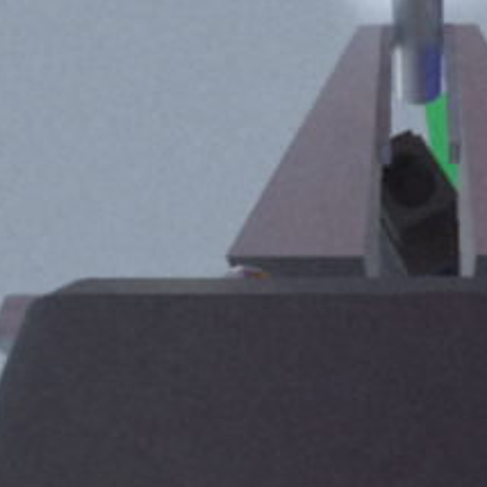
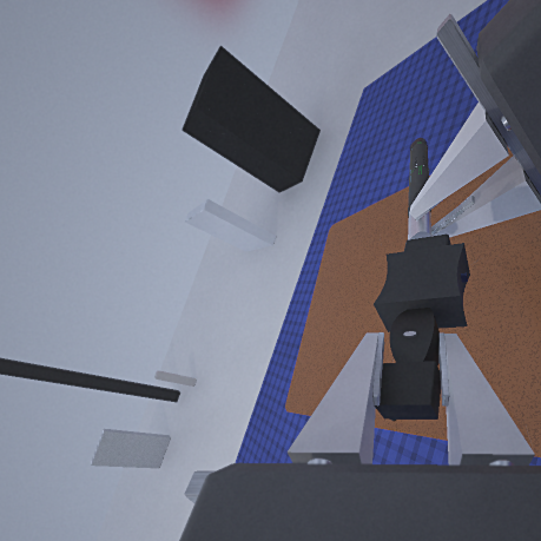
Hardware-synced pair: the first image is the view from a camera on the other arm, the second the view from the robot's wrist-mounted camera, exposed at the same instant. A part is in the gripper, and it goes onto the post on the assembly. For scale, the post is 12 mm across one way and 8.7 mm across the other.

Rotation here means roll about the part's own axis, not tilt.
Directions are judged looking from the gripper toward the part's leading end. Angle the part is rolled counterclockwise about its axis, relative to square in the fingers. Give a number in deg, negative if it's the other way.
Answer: 16
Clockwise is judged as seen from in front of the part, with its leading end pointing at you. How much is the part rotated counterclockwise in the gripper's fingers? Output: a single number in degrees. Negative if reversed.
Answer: -16
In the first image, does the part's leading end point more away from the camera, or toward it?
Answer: toward
